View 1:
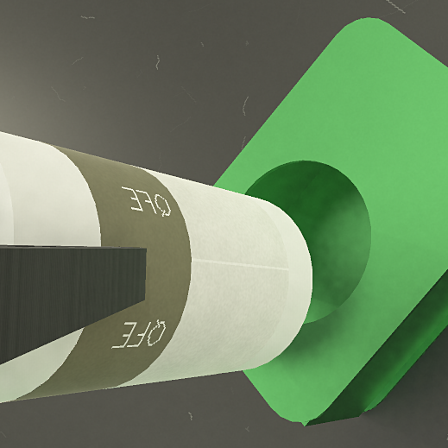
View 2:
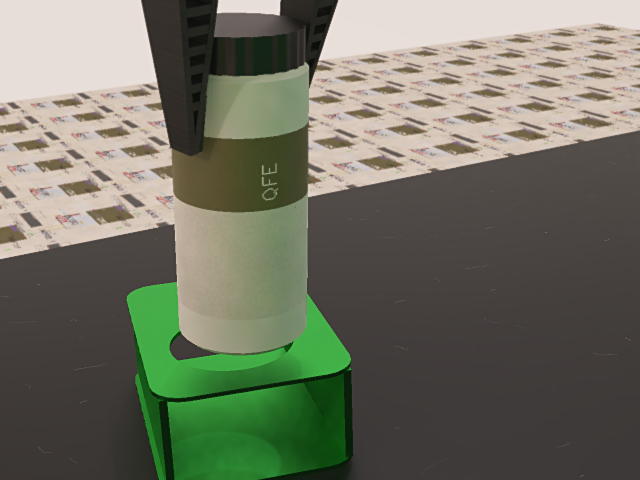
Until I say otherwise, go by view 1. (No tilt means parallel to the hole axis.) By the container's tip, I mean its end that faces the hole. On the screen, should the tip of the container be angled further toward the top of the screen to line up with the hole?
No

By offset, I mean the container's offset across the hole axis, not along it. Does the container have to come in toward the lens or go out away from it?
in

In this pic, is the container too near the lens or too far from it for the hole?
Too far

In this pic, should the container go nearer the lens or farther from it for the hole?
Nearer

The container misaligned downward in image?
Yes
